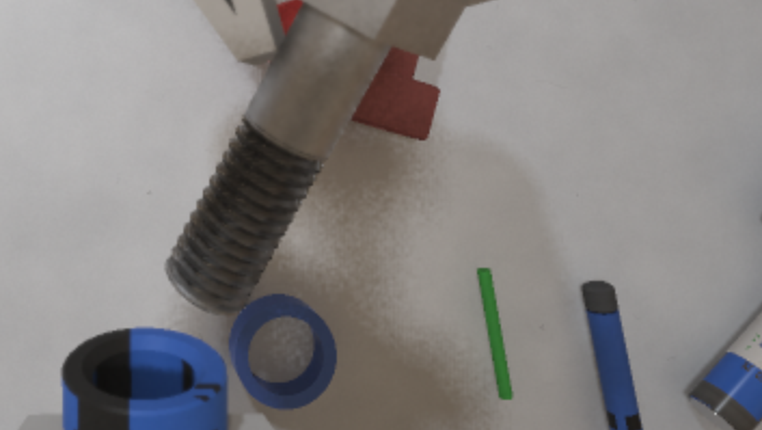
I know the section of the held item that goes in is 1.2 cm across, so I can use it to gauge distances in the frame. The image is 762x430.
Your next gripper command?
Tilt the held item's tail end 27° to the left and 10° further from the camera, pivoting on its tip. Move the held item 7.9 mm to the left and 4.9 mm nearer to the camera. Then slide it straight in.

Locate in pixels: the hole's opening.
(143,364)

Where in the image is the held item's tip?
(202,286)

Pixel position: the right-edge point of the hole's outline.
(195,365)

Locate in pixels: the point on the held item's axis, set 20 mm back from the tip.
(271,161)

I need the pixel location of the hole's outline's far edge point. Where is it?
(145,339)

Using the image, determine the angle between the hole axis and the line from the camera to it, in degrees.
62

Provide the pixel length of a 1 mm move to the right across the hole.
7.8

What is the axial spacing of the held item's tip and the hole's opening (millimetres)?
8.2

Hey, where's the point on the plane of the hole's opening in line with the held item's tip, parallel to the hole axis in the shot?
(203,346)

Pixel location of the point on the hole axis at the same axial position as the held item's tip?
(142,301)

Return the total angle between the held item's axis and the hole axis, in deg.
28
